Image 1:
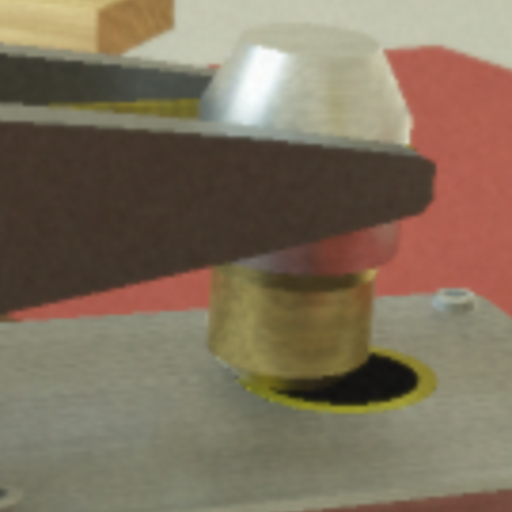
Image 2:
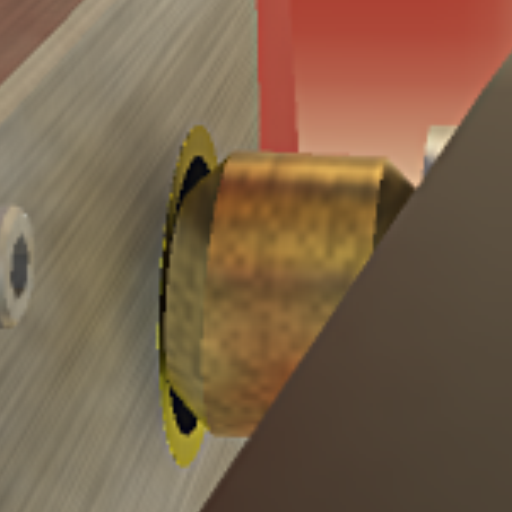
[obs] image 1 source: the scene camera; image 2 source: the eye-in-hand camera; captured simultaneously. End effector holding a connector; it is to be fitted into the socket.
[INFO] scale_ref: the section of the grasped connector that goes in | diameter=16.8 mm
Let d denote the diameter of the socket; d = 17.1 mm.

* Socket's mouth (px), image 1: (336, 375)
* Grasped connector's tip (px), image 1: (286, 368)
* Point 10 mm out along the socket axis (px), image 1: (342, 283)
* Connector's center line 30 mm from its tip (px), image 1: (307, 84)
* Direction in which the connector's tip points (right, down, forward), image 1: [-0.09, 0.92, 0.38]
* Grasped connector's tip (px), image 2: (183, 290)
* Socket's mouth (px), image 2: (193, 294)
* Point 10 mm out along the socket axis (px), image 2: (356, 295)
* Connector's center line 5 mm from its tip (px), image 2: (269, 293)
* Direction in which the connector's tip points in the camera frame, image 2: [-1.00, -0.05, -0.07]
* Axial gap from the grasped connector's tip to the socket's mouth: 0.4 mm
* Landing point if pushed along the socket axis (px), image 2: (177, 290)
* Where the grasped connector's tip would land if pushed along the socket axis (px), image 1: (286, 372)
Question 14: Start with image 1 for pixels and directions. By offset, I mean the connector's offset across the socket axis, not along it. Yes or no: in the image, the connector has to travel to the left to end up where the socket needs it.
No
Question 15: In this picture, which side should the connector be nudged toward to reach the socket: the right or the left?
It should be nudged toward the right.
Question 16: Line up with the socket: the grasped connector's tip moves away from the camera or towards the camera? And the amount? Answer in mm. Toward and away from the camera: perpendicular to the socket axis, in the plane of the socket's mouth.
Towards, 0.3 mm
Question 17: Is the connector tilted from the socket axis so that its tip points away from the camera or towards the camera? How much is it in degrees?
Away, 2°
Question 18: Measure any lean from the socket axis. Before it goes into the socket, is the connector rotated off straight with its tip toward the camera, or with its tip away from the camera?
It's rotated with its tip away from the camera.
